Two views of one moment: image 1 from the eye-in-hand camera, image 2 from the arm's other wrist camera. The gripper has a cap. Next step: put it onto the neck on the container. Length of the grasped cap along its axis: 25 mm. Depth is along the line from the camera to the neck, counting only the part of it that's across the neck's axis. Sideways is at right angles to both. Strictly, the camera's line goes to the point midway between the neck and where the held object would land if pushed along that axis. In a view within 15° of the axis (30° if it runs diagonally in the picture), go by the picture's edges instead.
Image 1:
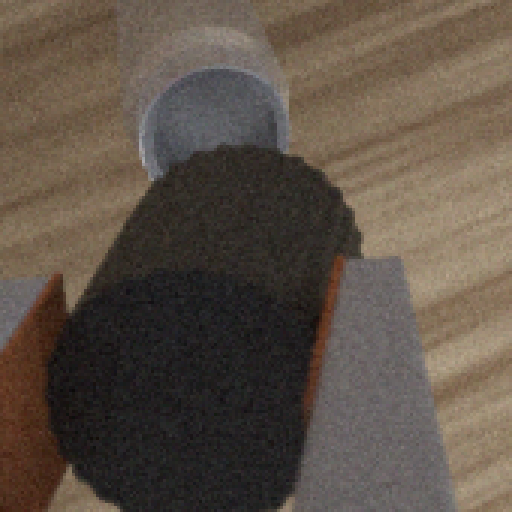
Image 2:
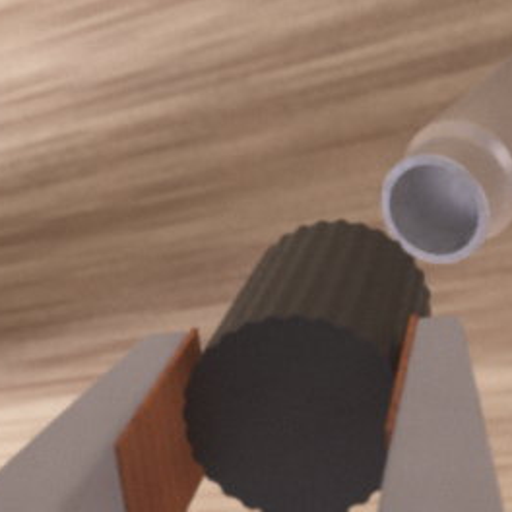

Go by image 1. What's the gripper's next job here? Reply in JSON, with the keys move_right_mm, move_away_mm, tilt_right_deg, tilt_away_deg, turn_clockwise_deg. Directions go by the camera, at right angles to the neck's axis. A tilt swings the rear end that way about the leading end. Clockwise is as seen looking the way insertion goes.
{"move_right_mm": 0.1, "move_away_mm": -0.3, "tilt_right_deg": 17, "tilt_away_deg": 2, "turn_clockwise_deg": 0}
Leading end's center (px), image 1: (246,253)
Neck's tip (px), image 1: (216,138)
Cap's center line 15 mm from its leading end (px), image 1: (215,336)
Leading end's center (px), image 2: (339,305)
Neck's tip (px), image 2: (433,210)
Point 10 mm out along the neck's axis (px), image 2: (408,236)
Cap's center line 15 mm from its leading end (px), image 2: (315,369)
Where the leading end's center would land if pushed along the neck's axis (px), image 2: (432,208)
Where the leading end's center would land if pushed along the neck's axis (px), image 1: (216,141)
